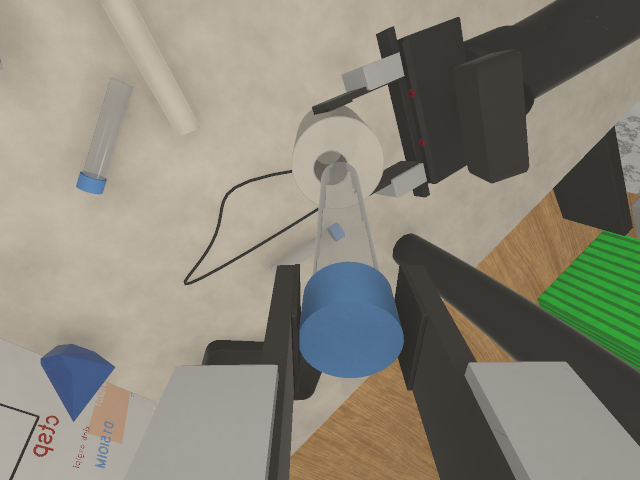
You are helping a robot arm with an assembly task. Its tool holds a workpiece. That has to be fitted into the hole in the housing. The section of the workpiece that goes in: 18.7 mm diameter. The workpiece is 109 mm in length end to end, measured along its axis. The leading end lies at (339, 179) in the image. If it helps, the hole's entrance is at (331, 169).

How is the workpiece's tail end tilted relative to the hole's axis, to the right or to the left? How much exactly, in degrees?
3° left
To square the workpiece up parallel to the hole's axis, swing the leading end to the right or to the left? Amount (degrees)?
3° left
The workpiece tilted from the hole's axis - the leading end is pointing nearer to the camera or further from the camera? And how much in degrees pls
0°
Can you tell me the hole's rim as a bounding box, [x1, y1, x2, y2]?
[314, 151, 348, 185]
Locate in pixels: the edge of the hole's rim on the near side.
(327, 152)
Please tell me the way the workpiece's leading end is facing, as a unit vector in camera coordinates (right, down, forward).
[0.03, -0.48, 0.88]
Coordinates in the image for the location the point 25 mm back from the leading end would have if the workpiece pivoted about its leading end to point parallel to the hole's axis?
(344, 196)
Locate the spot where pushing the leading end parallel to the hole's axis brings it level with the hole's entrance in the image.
(335, 164)
